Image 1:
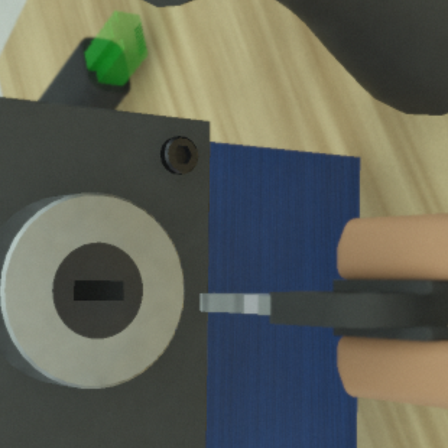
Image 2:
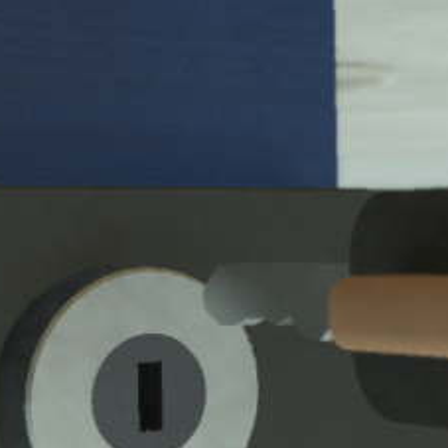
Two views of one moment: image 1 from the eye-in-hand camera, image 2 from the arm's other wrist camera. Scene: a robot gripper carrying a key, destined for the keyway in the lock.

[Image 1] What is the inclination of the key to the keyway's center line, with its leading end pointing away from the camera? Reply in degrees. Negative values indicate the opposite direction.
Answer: 0.0
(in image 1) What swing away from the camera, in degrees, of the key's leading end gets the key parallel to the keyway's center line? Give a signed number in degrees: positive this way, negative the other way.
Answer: 0.0
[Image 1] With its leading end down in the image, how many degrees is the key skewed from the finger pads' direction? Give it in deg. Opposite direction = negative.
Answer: 0.0
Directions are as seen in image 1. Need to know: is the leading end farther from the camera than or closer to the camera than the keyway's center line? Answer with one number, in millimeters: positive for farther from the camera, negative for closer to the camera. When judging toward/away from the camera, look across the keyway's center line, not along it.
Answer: 9.7
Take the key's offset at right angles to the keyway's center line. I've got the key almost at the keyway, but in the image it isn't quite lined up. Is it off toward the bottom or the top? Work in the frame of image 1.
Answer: bottom
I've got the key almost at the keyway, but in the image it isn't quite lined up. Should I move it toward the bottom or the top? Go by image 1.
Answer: top
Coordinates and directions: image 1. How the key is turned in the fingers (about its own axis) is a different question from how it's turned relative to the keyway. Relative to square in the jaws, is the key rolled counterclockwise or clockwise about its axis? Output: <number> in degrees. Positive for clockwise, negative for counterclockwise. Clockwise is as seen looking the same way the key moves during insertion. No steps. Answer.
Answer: 0.0
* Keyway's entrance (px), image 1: (98, 290)
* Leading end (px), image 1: (207, 301)
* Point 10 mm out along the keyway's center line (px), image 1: (135, 291)
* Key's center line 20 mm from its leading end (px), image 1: (298, 305)
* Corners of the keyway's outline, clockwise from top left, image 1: (73, 280), (123, 280), (123, 300), (73, 300)
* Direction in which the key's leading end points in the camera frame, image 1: [-0.65, 0.00, 0.76]
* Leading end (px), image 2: (214, 298)
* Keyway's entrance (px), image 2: (150, 396)
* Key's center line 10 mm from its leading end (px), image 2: (273, 300)
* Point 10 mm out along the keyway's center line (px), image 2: (202, 403)
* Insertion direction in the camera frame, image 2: [-0.65, 0.00, 0.76]
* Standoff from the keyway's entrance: 10.3 mm
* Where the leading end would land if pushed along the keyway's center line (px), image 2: (159, 296)
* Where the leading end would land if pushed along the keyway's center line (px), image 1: (166, 300)
